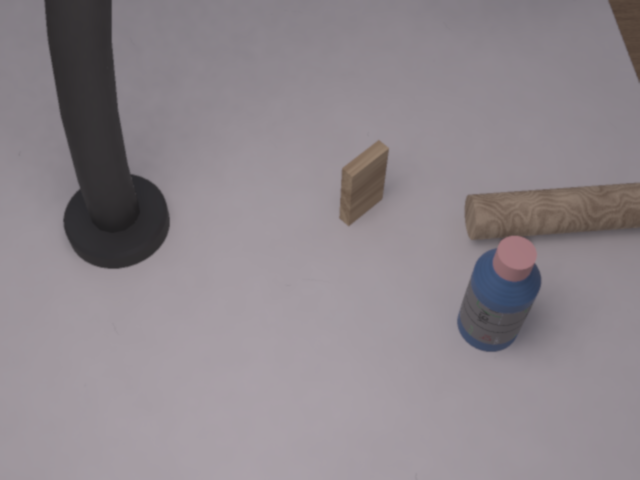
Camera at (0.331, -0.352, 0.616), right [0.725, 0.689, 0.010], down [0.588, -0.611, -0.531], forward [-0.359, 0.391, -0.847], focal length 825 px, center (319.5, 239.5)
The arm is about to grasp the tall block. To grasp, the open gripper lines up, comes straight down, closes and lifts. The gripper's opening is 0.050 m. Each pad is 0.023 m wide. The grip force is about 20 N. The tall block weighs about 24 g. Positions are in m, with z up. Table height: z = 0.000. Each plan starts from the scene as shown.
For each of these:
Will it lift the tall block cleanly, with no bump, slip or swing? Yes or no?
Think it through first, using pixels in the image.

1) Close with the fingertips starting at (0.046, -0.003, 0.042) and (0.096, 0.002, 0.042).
Open fingertips: (350, 153) and (397, 182)
Their height above the table: 0.042 m
Way in: clear.
The fingers overlap it by 0.033 m from their tips.
Width at the pads: 0.013 m
Once gripped, the pads press on it head-on.
Weight: about 24 g
Center of mass: (363, 184), 0.016 m horizontally from the middle of where it's gripped
The pads can hold that.
Answer: Yes

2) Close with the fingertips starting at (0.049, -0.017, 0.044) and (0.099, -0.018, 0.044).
Open fingertips: (342, 163) and (385, 196)
Their height above the table: 0.044 m
Way in: clear.
The fingers overlap it by 0.031 m from their tips.
Width at the pads: 0.012 m
Once gripped, the pads press on it head-on.
Weight: about 24 g
Center of mass: (363, 184), 0.000 m horizontally from the middle of where it's gripped
The pads can hold that.
Answer: Yes

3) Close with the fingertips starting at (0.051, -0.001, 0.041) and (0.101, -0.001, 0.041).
Open fingertips: (356, 156) and (399, 188)
Their height above the table: 0.041 m
Way in: clear.
The fingers overlap it by 0.033 m from their tips.
Width at the pads: 0.012 m
Once gripped, the pads press on it head-on.
Weight: about 24 g
Center of mass: (363, 184), 0.016 m horizontally from the middle of where it's gripped
The pads can hold that.
Answer: Yes

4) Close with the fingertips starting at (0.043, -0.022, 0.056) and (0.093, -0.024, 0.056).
Open fingertips: (334, 154) and (376, 189)
Their height above the table: 0.056 m
Way in: clear.
The fingers overlap it by 0.018 m from their tips.
Width at the pads: 0.012 m
Once gripped, the pads press on it head-on.
Weight: about 24 g
Center of mass: (363, 184), 0.006 m horizontally from the middle of where it's gripped
The pads can hold that.
Answer: Yes

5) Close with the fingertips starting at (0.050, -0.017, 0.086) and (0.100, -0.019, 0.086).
Open fingertips: (345, 133) and (389, 168)
Their height above the table: 0.086 m
Way in: clear.
Between the pads: nothing. They close 0.011 m short of it.
Answer: No

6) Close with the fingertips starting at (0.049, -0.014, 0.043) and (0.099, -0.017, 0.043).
Open fingertips: (344, 162) and (386, 196)
Their height above the table: 0.043 m
Way in: clear.
The fingers overlap it by 0.032 m from their tips.
Width at the pads: 0.011 m
Once gripped, the pads press on it head-on.
Weight: about 24 g
Center of mass: (363, 184), 0.002 m horizontally from the middle of where it's gripped
The pads can hold that.
Answer: Yes
